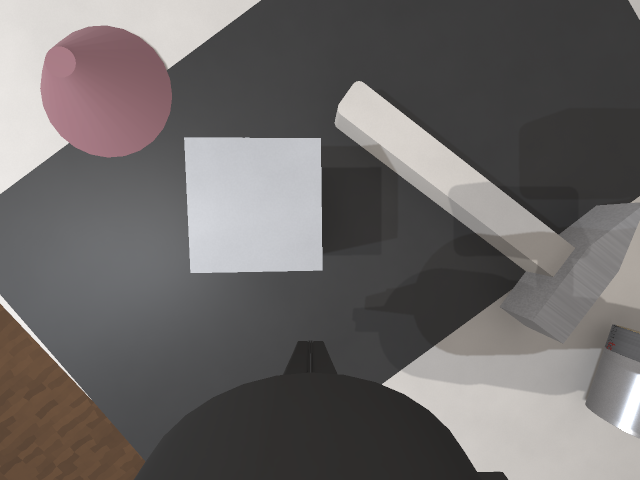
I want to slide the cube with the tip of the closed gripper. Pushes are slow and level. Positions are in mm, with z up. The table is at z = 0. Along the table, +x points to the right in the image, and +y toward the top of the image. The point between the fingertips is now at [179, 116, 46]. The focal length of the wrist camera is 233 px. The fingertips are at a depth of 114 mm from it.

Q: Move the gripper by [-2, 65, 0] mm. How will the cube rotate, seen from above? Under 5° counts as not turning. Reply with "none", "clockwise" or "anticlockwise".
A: anticlockwise

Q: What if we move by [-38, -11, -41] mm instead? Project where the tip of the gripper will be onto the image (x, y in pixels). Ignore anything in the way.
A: [252, 332]

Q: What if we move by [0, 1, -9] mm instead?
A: [310, 338]

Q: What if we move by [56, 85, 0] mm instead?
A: [428, 171]

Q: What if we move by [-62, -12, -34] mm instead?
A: [211, 340]

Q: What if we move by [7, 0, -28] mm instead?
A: [323, 324]

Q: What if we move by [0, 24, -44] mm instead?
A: [310, 279]
